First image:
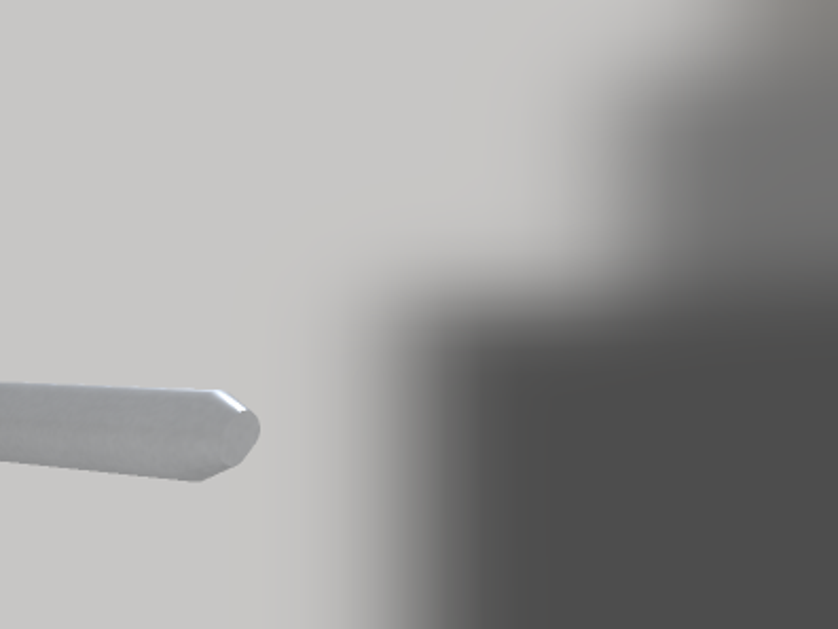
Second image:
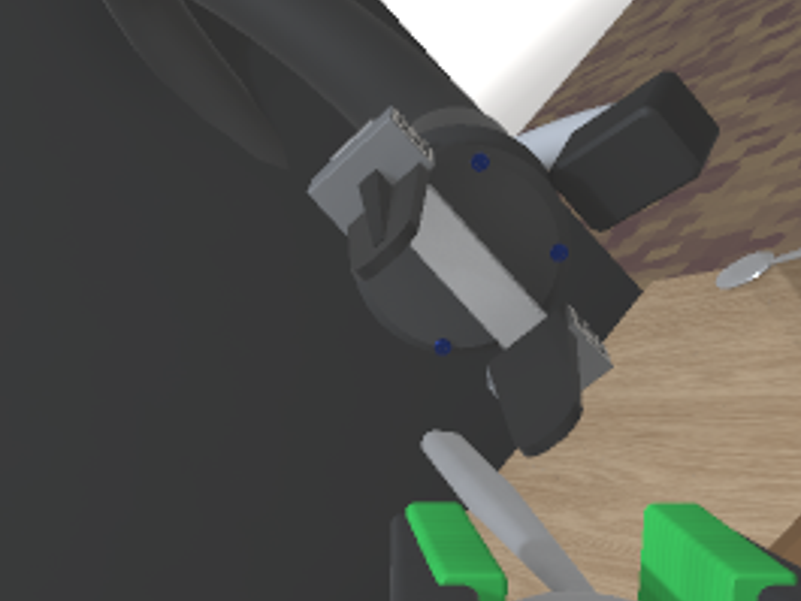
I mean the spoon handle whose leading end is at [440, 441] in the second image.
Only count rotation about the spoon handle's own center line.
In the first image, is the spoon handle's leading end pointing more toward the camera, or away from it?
Toward
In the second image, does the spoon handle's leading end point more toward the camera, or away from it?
Away
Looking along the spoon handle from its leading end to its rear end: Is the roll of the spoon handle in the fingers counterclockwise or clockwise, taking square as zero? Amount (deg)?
Counterclockwise, 6 degrees
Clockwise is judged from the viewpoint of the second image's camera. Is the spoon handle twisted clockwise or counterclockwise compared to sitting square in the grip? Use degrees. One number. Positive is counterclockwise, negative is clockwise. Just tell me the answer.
-6
